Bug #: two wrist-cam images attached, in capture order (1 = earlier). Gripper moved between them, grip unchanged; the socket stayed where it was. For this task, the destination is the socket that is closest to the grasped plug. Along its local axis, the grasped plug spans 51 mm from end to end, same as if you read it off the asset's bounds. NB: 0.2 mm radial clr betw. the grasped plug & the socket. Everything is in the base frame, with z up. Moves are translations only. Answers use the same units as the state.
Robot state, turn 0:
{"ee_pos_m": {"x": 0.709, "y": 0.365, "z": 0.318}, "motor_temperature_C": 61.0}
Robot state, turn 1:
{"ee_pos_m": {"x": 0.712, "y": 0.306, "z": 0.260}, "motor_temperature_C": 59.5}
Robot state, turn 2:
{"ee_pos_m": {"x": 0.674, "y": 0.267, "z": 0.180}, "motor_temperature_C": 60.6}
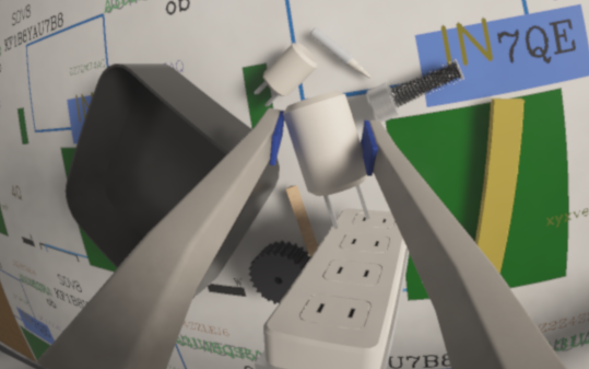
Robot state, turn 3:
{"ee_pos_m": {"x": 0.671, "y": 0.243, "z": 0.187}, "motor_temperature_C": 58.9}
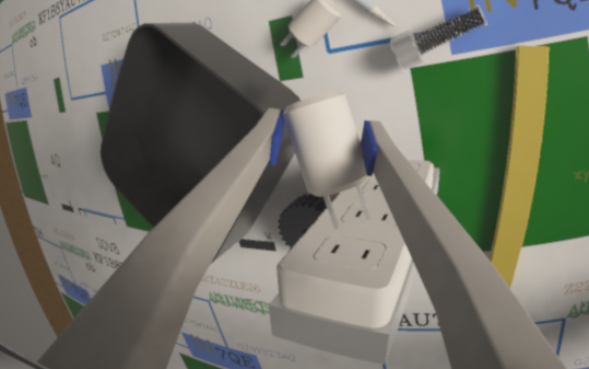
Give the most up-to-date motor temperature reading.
58.9 C
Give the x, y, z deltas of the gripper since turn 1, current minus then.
{"x": -0.041, "y": -0.063, "z": -0.073}
